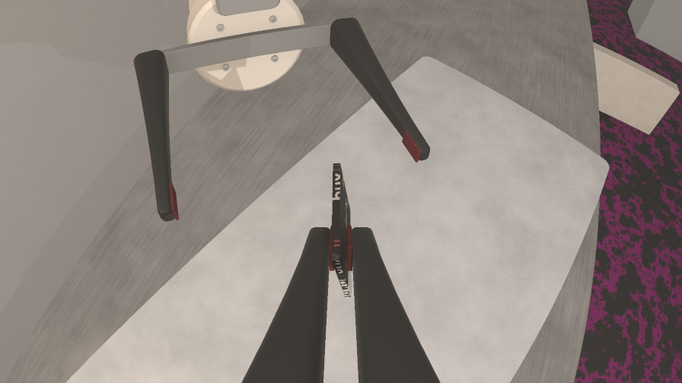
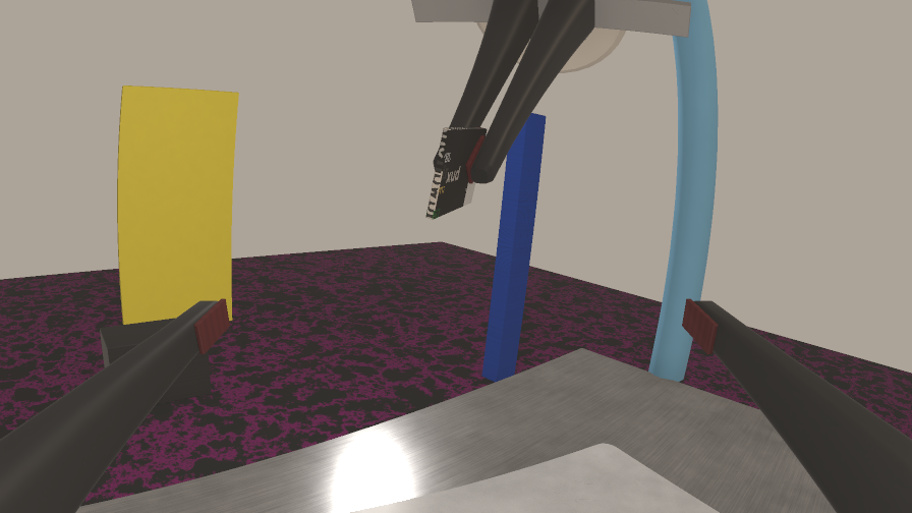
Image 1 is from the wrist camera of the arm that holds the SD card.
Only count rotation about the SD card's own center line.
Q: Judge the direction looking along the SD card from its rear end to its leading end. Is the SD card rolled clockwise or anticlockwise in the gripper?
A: Anticlockwise
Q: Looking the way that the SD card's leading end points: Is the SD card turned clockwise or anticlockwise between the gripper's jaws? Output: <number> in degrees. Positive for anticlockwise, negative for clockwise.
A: 8
